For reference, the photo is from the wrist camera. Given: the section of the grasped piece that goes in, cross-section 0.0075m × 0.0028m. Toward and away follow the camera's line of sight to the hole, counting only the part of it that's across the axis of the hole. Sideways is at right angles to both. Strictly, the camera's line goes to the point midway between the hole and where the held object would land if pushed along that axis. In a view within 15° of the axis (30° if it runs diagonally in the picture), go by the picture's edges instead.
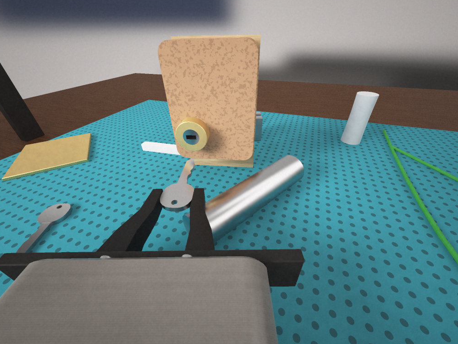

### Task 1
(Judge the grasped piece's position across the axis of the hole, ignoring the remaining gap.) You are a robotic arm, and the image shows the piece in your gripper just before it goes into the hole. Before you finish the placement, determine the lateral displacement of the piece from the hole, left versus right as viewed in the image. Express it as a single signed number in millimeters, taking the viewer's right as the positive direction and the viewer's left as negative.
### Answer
+10 mm
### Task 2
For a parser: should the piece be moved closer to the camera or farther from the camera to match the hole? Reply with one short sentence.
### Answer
It should be moved closer to the camera.
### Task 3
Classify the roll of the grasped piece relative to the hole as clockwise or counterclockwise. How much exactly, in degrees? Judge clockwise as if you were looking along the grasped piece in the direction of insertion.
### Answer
Unclear from this view: somewhere between 25 degrees clockwise and 4 degrees counterclockwise. I'd look again from closer, or from another side.
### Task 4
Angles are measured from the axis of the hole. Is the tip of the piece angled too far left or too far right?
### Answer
Too far left
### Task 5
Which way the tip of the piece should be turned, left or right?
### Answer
It should be turned to the right.
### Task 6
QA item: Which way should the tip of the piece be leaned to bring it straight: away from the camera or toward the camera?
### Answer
The tip should be leaned 4° away from the camera.
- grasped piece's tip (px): [192, 160]
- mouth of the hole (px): [191, 137]
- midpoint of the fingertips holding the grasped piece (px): [179, 194]
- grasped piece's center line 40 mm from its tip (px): [177, 197]
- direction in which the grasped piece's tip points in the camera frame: [0.10, -0.65, 0.75]
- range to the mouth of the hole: 16.2 cm
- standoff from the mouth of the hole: 9 mm
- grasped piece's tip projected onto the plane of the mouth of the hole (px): [195, 154]
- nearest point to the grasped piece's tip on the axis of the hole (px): [187, 142]
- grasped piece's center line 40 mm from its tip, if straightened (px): [175, 193]
